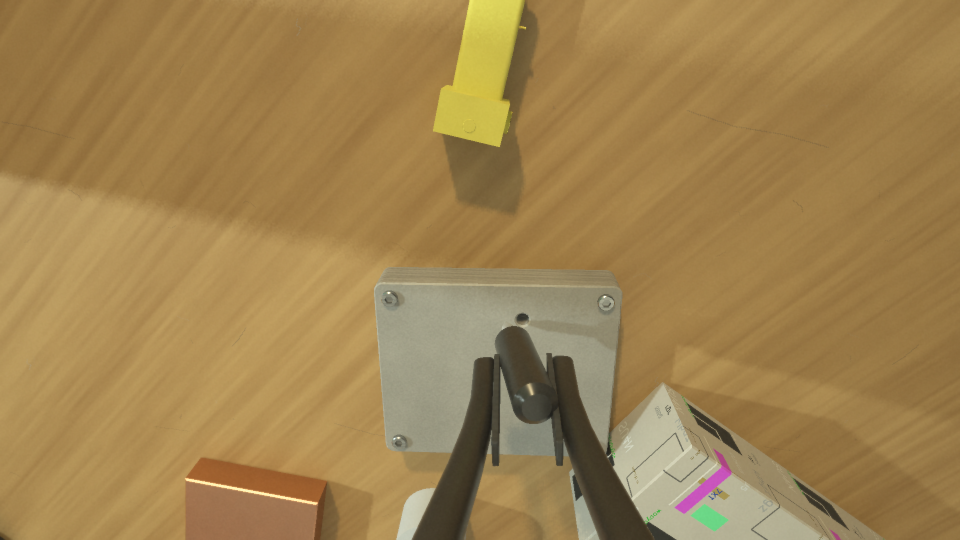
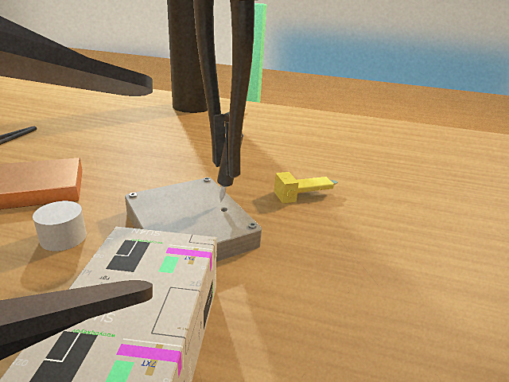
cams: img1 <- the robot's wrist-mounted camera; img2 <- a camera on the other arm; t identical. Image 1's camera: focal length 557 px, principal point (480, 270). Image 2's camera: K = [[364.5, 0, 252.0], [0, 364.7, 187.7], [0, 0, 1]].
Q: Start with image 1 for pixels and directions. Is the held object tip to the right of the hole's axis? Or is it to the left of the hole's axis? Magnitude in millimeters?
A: left, 6.0 mm
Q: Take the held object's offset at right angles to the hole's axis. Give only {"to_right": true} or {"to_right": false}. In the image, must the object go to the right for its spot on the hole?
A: {"to_right": true}
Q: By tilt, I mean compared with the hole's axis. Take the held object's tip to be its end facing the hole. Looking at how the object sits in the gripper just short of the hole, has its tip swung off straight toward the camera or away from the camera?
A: Its tip has swung 5.5° away from the camera.
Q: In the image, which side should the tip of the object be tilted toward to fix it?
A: Right
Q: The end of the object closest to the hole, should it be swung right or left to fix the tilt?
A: It should be swung right.
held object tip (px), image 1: (505, 322)
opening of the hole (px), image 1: (522, 320)
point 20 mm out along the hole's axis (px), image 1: (524, 349)
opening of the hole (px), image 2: (223, 209)
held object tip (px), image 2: (220, 202)
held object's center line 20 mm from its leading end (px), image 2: (225, 179)
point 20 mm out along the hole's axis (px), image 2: (224, 184)
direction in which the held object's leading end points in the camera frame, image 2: [-0.21, 0.82, 0.52]
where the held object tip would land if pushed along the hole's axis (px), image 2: (220, 205)
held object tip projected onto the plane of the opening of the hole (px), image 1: (505, 318)
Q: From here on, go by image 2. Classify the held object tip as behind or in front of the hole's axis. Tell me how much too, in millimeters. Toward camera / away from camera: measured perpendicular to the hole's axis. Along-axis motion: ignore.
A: behind, 5.5 mm
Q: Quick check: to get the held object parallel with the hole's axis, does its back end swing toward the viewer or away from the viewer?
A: away
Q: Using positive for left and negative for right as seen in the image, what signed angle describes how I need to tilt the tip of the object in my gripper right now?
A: -8.8°
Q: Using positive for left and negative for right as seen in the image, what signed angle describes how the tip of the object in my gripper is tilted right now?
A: 8.8°
